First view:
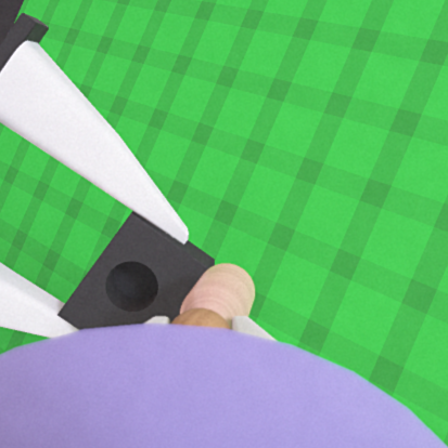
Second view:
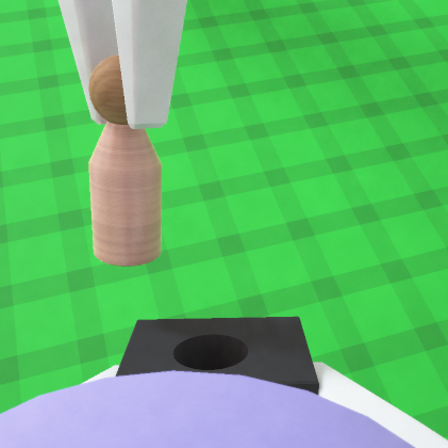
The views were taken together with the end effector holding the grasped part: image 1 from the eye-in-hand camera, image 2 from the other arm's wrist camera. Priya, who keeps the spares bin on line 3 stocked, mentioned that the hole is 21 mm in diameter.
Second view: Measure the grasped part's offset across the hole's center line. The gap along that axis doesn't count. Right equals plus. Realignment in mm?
22 mm
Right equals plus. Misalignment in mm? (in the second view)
-22 mm
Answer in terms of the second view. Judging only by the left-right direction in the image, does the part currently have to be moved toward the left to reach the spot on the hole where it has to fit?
No
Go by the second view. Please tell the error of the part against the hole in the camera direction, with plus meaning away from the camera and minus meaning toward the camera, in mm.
+31 mm
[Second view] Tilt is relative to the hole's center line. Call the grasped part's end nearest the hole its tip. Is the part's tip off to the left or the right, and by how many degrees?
The left, 4°
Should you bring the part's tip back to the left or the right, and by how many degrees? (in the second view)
The right, 4°
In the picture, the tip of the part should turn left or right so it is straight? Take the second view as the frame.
right
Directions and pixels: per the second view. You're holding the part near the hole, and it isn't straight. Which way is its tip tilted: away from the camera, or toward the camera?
away
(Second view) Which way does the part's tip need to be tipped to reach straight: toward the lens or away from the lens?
Toward the lens, by 8°.
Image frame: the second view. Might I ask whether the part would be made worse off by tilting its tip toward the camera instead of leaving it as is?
No
